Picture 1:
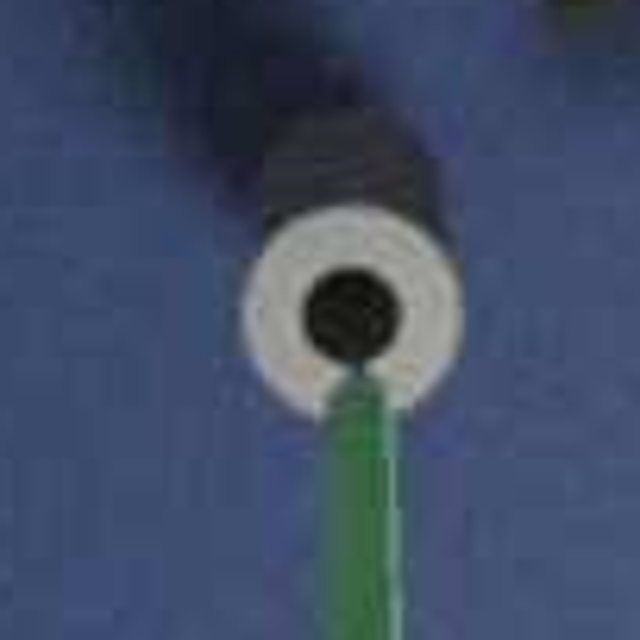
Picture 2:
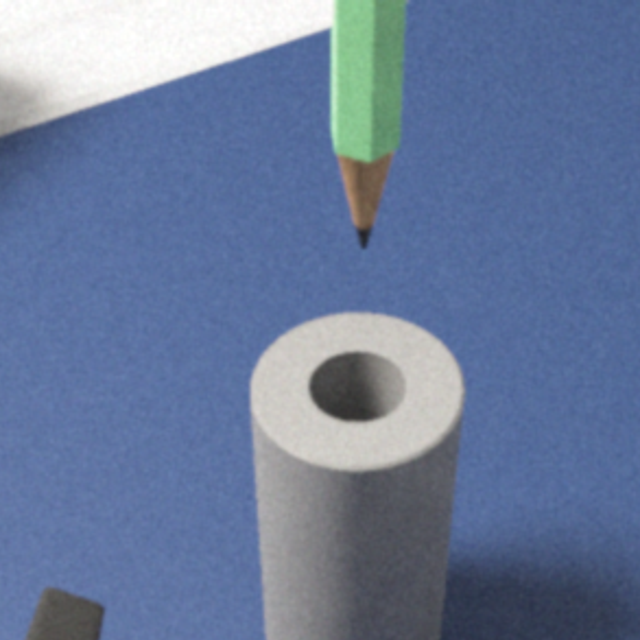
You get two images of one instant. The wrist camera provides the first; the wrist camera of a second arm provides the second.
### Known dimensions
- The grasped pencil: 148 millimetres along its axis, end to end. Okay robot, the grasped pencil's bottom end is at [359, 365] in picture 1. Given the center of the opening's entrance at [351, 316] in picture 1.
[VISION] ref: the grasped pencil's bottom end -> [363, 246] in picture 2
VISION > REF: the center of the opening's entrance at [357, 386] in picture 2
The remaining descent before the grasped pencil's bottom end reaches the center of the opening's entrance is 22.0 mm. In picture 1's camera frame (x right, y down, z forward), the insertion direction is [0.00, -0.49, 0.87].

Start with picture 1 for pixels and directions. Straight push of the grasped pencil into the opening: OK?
Yes. It's lined up and straight, so guide it straight in.
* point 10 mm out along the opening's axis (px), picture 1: [351, 342]
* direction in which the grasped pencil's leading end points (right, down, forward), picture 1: [0.00, -0.49, 0.87]
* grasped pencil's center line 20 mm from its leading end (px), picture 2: [366, 78]
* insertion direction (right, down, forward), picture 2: [0.04, 0.56, 0.83]
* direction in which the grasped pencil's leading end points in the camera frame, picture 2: [0.04, 0.56, 0.83]
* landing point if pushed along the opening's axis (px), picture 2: [360, 395]
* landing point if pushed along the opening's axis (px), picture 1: [359, 306]
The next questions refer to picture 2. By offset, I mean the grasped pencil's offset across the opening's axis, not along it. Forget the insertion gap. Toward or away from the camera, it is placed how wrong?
Too much toward the camera
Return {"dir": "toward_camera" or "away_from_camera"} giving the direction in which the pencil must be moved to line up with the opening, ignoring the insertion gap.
{"dir": "away_from_camera"}
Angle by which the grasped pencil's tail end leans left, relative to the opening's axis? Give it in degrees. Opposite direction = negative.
0
